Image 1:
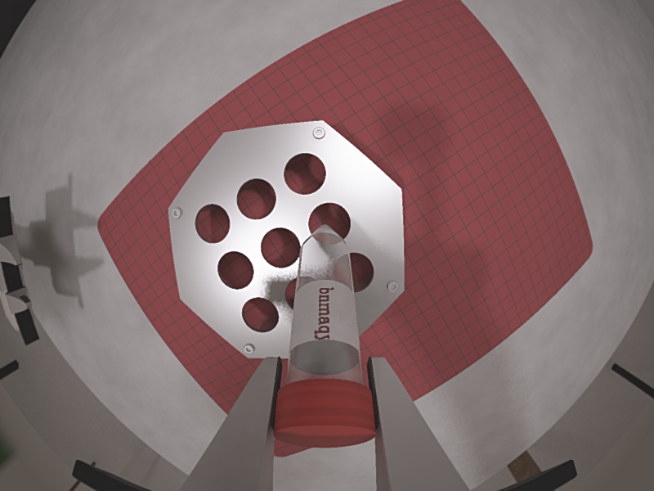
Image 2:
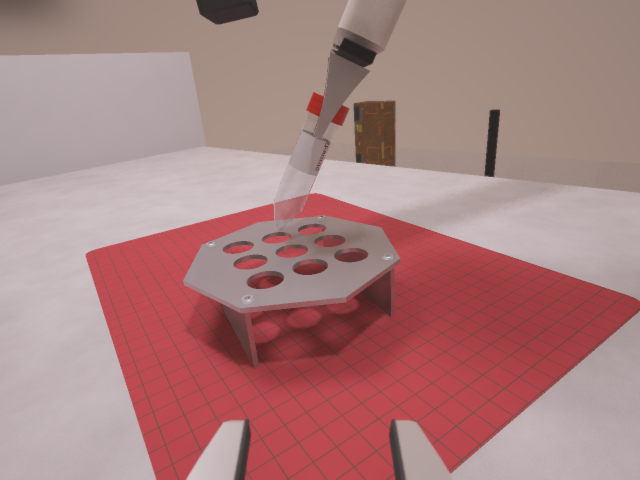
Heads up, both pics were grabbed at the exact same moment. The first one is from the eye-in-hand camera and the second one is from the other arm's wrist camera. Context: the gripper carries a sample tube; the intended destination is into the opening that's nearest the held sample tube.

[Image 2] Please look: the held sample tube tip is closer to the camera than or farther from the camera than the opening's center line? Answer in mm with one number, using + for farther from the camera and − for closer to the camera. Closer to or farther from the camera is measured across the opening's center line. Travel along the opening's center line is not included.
-3
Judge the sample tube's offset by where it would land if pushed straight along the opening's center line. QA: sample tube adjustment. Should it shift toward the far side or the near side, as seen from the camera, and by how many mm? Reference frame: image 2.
Far side, 3 mm
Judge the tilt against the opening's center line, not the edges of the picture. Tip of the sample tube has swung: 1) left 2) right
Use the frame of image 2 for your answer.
1
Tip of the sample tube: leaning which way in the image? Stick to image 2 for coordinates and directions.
Left
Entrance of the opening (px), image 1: (329, 223)
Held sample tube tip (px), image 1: (324, 229)
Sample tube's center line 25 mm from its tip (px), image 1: (324, 260)
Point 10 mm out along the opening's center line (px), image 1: (329, 225)
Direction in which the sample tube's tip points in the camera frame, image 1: [0.00, -0.58, 0.82]
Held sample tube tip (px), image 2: (277, 228)
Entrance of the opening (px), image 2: (276, 237)
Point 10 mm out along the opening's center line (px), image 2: (275, 225)
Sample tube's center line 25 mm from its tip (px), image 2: (290, 199)
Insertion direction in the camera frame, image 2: [0.08, 0.92, 0.38]
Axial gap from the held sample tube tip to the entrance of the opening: 8 mm
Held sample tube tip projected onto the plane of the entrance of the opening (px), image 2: (279, 238)
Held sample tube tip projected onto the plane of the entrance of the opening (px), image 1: (324, 227)
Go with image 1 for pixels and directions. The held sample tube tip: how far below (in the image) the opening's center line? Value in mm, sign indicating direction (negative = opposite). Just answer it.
2
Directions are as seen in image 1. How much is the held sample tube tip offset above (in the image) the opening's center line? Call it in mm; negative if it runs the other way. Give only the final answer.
-2
